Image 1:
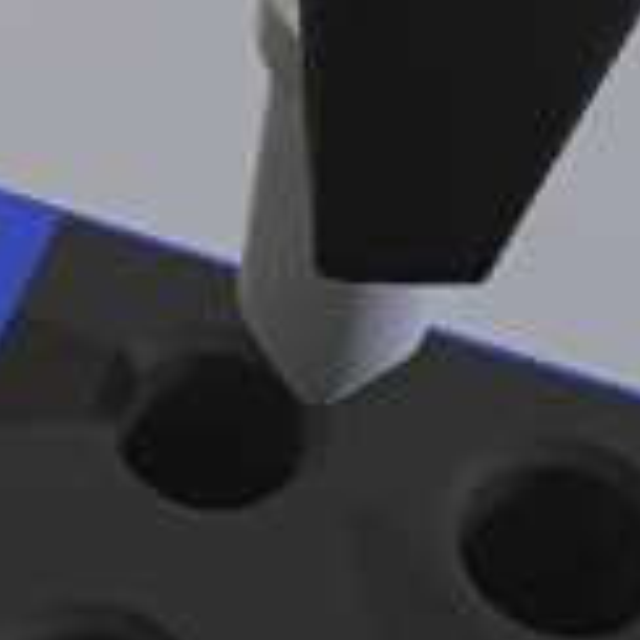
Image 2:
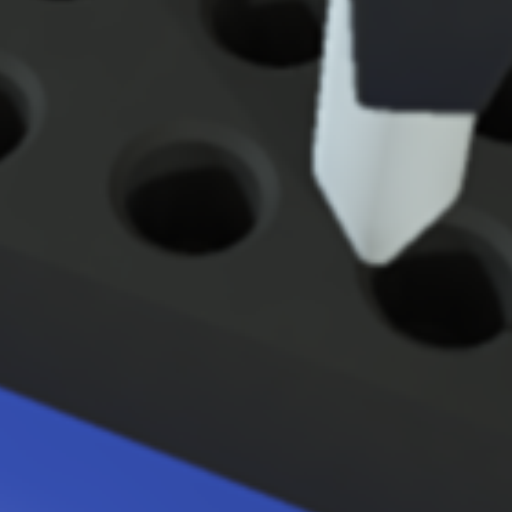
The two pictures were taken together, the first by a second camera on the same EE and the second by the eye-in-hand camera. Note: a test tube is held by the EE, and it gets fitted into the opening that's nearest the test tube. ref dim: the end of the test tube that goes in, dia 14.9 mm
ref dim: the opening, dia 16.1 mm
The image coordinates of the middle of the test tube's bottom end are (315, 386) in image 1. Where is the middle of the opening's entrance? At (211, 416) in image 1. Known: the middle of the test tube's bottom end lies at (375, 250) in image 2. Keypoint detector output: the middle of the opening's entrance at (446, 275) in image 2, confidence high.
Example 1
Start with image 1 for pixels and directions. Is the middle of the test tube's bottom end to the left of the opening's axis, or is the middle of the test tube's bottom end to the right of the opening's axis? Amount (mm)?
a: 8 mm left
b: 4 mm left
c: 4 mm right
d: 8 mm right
d
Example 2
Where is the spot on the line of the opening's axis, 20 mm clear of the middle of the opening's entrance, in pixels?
(227, 266)
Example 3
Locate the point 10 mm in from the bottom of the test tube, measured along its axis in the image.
(328, 319)
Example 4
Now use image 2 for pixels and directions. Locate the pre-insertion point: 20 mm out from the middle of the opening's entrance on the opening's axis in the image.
(474, 164)
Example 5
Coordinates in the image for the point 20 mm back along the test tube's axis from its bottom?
(393, 122)
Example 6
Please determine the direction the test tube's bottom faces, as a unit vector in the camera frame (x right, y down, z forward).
[0.03, 0.77, 0.63]
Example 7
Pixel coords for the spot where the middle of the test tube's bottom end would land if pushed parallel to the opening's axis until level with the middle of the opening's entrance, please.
(370, 273)
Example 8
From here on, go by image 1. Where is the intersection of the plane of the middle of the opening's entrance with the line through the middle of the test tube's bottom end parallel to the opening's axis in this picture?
(309, 418)
